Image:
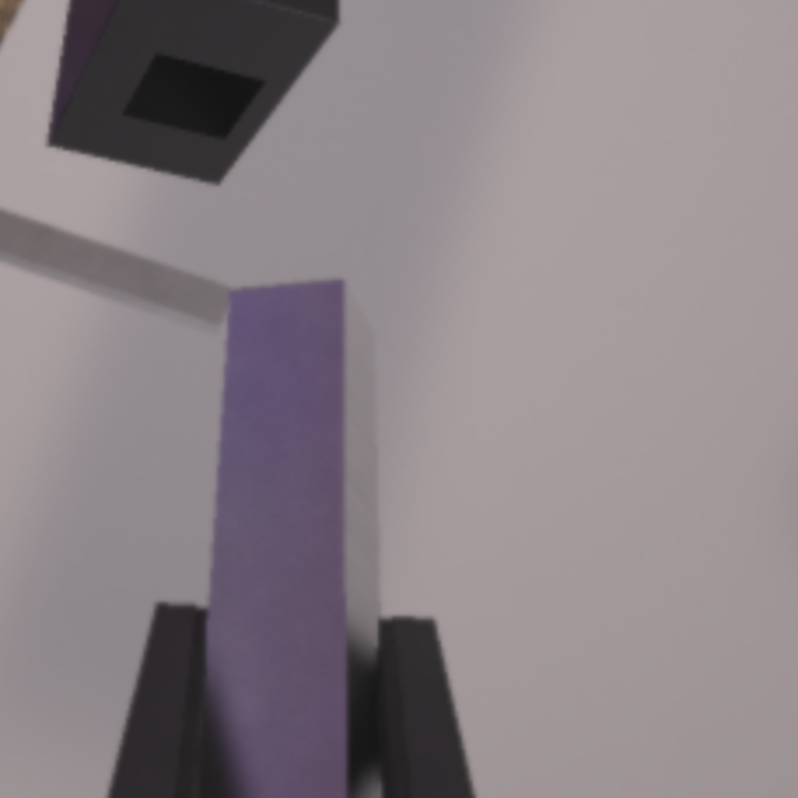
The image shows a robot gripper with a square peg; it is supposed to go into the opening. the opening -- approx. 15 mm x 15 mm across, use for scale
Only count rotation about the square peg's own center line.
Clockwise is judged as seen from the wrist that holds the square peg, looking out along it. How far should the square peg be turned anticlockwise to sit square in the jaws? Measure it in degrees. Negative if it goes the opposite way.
-17.4
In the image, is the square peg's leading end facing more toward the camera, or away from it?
Away
